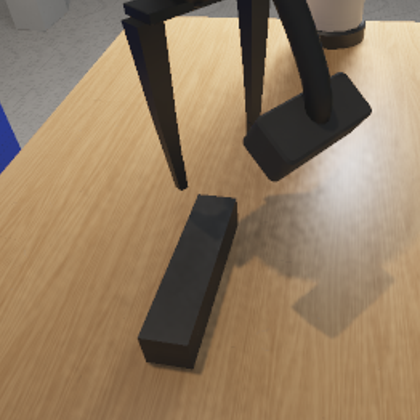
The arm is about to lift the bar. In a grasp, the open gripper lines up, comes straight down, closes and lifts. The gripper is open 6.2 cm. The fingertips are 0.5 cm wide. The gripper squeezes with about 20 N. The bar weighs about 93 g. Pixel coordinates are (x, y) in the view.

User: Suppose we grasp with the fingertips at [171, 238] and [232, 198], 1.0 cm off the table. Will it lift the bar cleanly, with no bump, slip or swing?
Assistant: No
